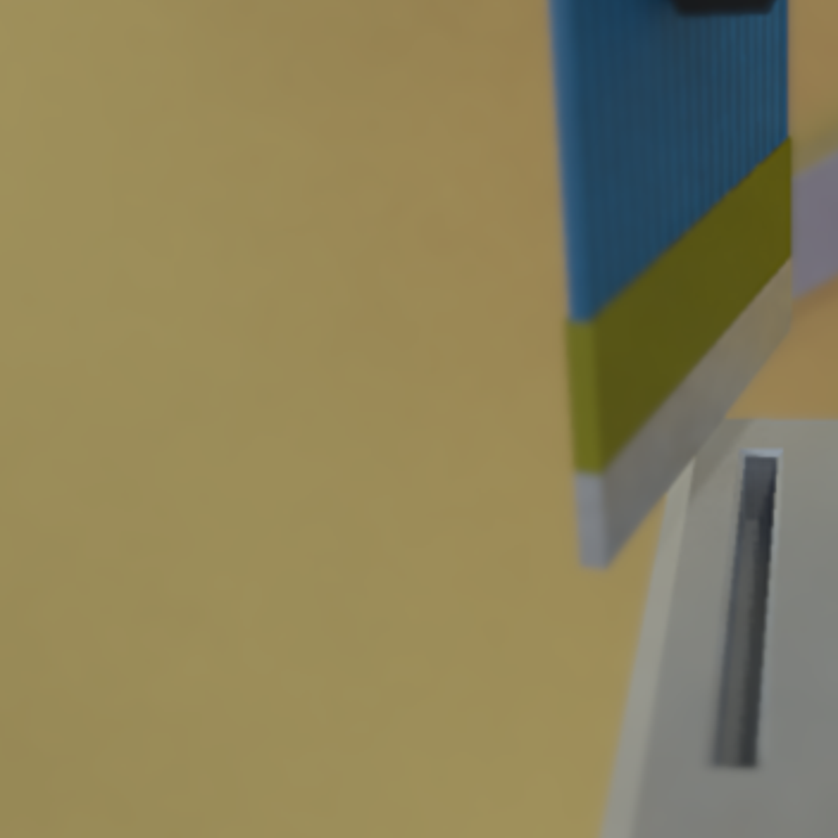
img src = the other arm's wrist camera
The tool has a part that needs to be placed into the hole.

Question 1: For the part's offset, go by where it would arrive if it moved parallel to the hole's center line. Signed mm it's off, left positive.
2 mm
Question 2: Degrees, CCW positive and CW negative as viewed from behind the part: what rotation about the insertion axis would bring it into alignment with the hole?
15°
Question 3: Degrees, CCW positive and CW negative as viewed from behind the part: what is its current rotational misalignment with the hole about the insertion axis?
-15°
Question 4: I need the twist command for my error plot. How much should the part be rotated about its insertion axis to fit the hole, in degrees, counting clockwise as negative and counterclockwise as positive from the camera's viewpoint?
15°
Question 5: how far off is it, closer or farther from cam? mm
farther, 5 mm
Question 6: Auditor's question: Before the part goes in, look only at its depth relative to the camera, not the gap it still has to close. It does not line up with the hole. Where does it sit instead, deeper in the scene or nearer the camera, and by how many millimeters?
Deeper in the scene, 5 mm
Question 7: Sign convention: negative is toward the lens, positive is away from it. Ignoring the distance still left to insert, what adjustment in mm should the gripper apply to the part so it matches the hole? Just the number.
-5
